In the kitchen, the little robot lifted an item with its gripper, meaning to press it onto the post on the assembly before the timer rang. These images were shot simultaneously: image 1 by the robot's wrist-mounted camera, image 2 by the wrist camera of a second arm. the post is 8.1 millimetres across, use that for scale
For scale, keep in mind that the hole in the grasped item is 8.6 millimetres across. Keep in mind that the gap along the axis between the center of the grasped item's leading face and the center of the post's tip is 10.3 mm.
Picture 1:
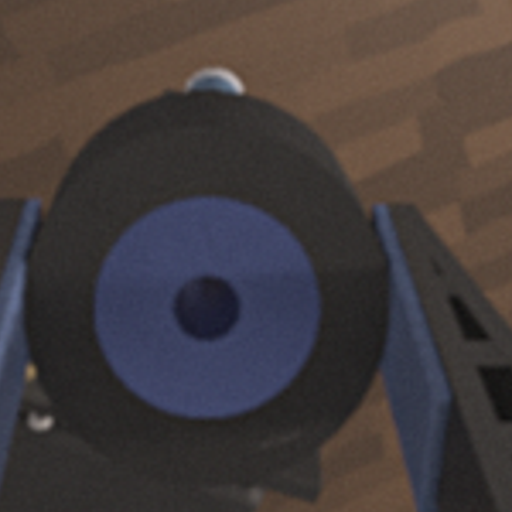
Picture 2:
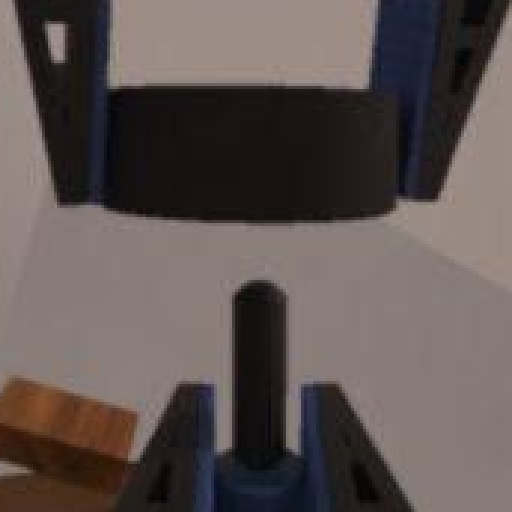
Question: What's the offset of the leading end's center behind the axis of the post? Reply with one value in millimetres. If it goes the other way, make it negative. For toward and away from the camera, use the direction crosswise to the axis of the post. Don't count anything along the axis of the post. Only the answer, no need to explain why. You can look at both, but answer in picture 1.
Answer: -8
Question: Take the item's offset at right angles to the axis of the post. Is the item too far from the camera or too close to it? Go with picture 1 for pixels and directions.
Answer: Too close to the camera, by 8 mm.
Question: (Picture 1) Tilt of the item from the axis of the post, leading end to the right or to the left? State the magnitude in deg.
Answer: 2° left
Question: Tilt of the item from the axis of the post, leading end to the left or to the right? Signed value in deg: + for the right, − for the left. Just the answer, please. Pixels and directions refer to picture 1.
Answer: -2
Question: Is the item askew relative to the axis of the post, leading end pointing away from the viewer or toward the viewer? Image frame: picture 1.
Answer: away
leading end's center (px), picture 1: (205, 242)
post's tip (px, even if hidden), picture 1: (204, 253)
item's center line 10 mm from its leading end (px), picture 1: (206, 277)
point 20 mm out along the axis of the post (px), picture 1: (199, 335)
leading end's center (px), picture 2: (246, 206)
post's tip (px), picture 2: (259, 284)
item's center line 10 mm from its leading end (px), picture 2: (247, 142)
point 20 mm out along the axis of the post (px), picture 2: (260, 150)
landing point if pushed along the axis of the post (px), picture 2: (246, 269)
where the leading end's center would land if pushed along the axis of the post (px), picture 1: (207, 207)
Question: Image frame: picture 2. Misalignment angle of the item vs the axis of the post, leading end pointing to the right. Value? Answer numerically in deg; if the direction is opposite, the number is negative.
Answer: -1
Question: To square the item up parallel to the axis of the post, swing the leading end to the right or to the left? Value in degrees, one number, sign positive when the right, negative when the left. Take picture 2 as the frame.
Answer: 1
